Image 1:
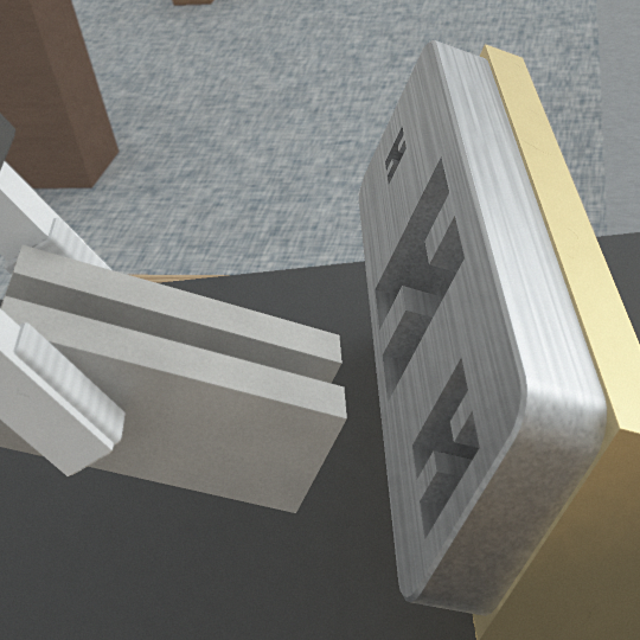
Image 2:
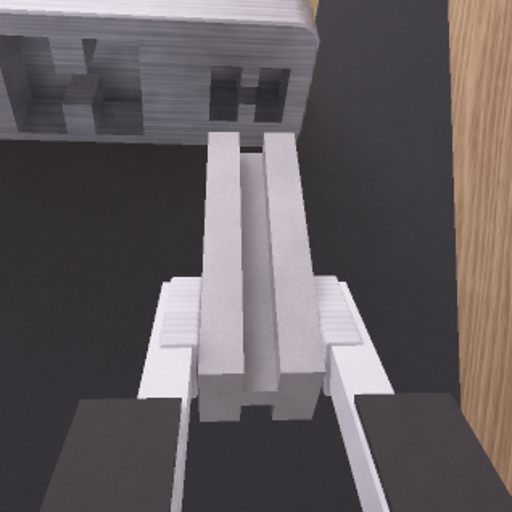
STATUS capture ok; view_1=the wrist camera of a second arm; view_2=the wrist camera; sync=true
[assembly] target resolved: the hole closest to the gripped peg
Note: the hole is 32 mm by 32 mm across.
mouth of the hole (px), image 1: (443, 446)
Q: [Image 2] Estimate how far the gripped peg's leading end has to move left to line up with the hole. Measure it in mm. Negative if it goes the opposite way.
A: -0.4
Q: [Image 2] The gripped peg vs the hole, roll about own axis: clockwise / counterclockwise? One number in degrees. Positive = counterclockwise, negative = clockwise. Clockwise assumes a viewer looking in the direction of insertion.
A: 1.9
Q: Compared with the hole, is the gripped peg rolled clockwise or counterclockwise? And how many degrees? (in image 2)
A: 1.9° counterclockwise
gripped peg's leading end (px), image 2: (249, 160)
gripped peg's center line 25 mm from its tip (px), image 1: (217, 396)
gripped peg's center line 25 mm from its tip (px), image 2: (251, 219)
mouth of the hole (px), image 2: (248, 95)
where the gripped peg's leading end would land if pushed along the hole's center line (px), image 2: (247, 98)
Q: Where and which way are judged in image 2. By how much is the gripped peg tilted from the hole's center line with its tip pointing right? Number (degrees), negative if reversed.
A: -0.2
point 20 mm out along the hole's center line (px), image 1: (368, 429)
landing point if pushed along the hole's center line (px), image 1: (440, 450)
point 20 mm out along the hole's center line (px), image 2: (249, 132)
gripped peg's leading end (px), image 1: (318, 422)
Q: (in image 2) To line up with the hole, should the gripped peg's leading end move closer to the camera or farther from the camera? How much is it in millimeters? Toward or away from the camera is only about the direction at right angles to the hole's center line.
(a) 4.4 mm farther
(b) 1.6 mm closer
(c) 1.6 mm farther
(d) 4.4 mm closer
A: b
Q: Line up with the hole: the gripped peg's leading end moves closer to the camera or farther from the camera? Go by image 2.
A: closer
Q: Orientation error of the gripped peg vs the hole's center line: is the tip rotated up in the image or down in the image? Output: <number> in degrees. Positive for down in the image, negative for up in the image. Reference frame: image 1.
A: 1.2
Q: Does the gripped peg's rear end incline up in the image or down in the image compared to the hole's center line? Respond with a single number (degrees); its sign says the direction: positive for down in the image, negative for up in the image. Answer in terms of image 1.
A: -1.2
